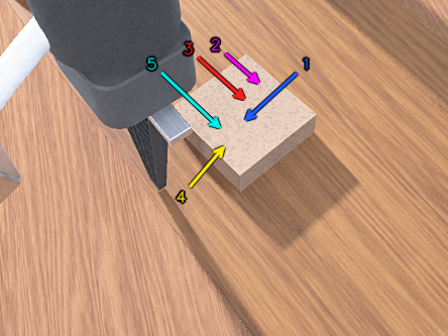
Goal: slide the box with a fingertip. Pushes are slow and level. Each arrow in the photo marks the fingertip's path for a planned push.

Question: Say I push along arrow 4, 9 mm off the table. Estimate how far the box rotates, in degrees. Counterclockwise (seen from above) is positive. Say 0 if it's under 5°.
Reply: 0
